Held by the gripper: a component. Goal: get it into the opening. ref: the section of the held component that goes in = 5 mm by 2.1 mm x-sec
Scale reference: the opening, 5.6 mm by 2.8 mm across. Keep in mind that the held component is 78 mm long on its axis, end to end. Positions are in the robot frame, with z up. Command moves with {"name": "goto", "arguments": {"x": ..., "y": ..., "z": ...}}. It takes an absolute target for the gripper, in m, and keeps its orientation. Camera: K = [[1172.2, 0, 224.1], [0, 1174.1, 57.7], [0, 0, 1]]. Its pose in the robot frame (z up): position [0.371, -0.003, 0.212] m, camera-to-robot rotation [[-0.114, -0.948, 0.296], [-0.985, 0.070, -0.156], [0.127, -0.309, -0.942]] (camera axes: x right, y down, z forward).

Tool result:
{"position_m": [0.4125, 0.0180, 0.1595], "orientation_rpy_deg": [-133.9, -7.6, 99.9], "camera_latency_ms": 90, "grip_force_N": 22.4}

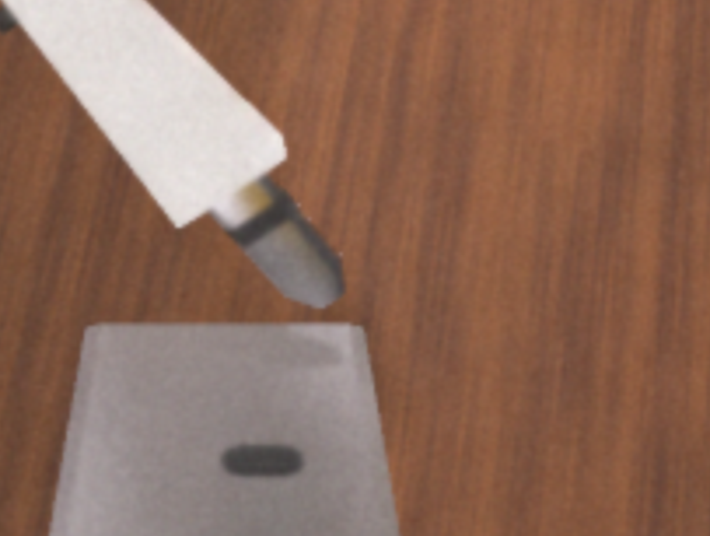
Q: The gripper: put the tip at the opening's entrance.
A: {"name": "goto", "arguments": {"x": 0.4023, "y": 0.0241, "z": 0.1589}}
